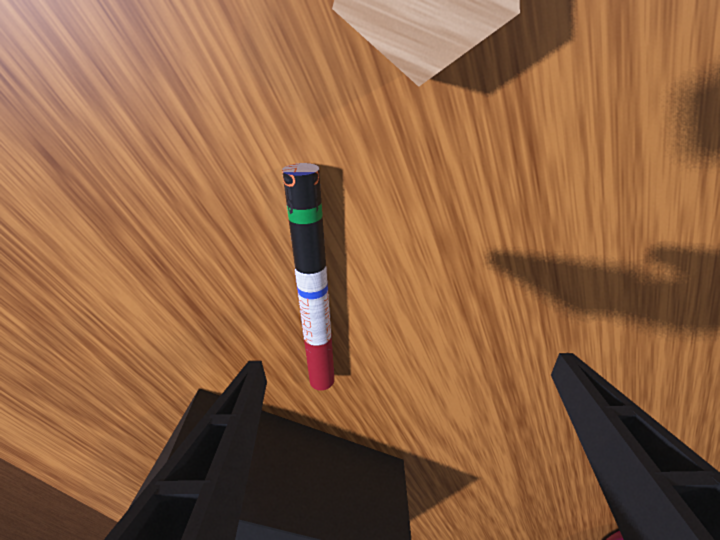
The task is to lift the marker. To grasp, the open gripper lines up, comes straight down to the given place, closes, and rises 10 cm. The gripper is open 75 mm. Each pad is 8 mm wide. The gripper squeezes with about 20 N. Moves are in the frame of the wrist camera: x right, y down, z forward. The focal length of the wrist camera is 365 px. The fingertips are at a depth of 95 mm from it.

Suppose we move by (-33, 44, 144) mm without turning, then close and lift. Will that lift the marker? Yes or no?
Yes

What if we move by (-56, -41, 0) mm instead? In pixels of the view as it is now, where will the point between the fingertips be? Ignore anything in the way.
(191, 208)

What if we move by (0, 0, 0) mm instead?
(408, 367)

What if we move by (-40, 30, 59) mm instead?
(294, 401)

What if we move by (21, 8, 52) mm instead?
(443, 352)
